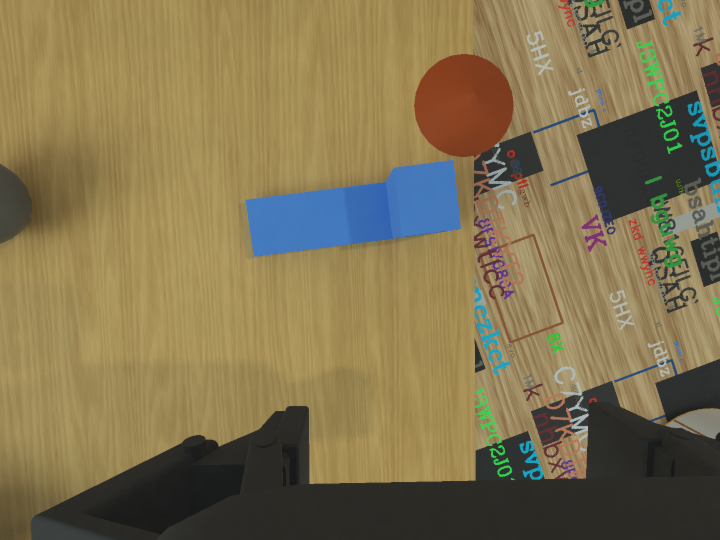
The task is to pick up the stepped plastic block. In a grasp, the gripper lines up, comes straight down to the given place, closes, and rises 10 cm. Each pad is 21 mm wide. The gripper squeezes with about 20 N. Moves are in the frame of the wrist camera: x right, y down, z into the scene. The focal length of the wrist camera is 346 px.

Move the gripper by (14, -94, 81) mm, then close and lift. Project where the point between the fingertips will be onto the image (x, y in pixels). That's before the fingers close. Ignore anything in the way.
(437, 181)

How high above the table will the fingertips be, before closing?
22 mm

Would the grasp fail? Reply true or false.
false
